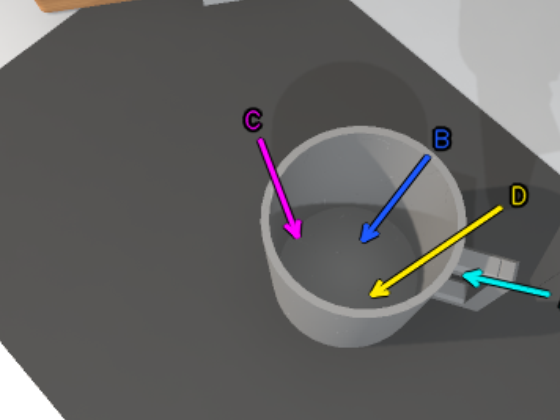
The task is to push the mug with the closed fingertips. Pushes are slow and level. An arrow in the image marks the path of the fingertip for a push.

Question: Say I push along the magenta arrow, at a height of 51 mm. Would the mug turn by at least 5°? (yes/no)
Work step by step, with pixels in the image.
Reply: The push goes from (260, 140) to (296, 235).
In the image, it goes mostly down.
The center of mass is at (363, 257). Projected to the push's height, it's at (367, 246).
The push's line passes left of the center of mass.
Pushing down, left of the center of mass, turns it counterclockwise.
Answer: yes
